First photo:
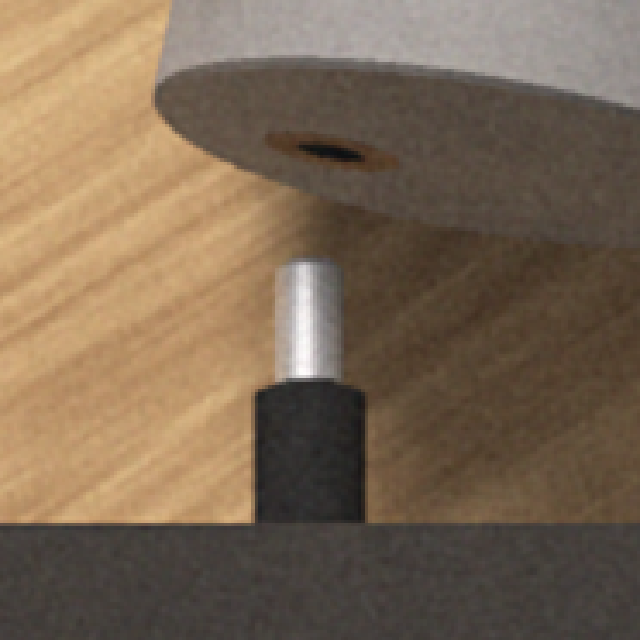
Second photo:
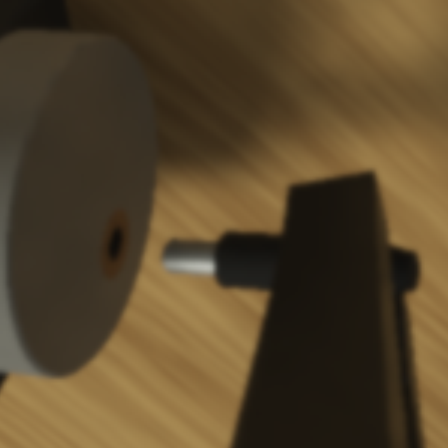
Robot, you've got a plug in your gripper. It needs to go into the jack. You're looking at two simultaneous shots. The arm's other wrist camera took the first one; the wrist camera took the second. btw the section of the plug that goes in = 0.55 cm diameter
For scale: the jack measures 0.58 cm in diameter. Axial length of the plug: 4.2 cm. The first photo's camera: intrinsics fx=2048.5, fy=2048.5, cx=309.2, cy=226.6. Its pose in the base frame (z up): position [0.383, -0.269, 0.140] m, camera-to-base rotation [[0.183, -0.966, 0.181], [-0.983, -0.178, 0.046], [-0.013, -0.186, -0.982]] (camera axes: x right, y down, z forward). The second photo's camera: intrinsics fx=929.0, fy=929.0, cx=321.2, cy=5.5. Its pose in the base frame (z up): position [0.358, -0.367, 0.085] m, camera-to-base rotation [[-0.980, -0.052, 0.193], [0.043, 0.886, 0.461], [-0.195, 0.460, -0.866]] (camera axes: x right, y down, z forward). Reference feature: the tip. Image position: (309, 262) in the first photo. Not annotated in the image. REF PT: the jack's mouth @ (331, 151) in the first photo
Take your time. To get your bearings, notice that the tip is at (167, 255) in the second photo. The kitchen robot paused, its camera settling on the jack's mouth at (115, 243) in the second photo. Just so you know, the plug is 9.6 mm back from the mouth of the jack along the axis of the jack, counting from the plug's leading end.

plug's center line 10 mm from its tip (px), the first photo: (309, 383)
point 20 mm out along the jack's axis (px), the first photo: (285, 391)
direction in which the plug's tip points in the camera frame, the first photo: [0.00, -0.95, 0.32]
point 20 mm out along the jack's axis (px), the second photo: (230, 256)
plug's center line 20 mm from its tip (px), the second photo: (277, 262)
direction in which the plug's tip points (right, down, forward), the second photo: [-0.92, 0.05, 0.39]
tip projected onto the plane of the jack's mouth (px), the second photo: (112, 249)
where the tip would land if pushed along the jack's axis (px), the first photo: (331, 148)
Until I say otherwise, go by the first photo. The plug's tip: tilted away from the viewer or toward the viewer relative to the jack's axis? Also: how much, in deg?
9 deg away
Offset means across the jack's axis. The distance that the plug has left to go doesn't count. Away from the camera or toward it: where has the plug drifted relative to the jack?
Toward it
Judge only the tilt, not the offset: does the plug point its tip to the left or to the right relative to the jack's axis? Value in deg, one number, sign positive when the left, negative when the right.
10
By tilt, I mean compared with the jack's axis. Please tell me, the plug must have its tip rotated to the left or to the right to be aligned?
To the right.
